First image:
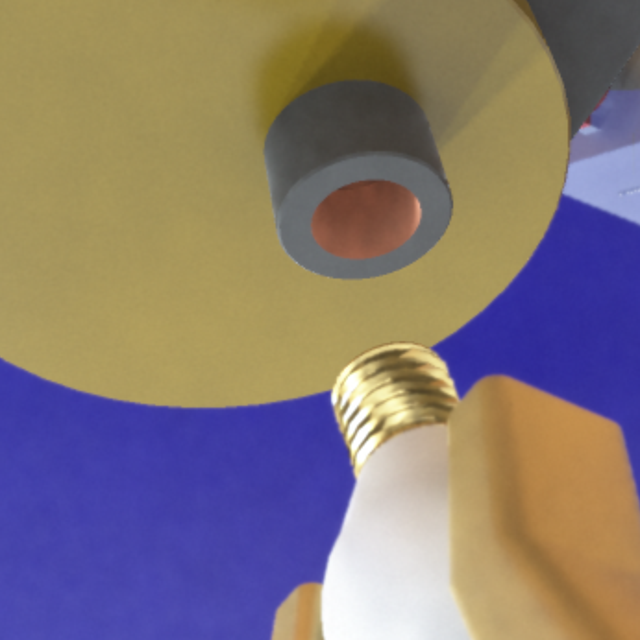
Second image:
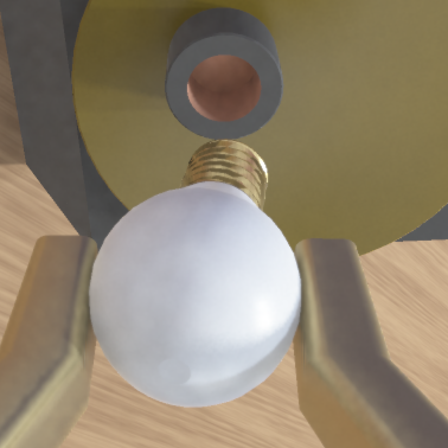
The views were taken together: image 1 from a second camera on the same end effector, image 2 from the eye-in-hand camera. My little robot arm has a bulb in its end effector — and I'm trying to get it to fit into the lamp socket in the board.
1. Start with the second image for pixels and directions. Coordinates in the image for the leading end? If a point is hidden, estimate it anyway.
x=228, y=172

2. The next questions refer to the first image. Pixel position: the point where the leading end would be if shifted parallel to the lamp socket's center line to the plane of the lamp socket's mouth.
x=349, y=216

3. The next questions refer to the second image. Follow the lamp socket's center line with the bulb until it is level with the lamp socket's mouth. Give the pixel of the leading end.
x=224, y=100

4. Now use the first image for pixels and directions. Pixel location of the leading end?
x=388, y=383

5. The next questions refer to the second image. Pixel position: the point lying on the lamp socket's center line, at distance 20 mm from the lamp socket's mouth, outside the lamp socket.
x=226, y=137

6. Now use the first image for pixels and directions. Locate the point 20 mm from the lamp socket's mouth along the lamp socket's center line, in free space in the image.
x=394, y=334

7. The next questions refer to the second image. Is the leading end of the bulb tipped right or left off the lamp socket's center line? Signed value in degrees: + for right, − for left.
9.6

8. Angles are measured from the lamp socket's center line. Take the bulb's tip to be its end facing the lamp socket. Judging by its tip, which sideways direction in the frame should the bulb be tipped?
Left

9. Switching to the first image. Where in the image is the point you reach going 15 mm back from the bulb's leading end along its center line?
x=424, y=478

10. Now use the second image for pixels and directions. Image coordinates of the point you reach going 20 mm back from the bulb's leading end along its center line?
x=208, y=244

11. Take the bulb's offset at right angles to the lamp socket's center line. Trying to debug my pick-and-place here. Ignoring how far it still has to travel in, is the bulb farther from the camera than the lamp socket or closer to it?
Farther

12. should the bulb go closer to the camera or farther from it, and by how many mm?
closer to the camera, 2.5 mm

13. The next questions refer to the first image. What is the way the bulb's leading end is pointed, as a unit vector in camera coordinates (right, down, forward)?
[-0.30, -0.60, 0.74]

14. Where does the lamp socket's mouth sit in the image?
x=366, y=220

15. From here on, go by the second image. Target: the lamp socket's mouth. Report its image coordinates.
x=224, y=88

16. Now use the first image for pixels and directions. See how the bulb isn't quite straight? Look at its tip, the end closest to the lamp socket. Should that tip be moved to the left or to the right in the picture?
Right

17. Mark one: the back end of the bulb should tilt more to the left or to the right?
left
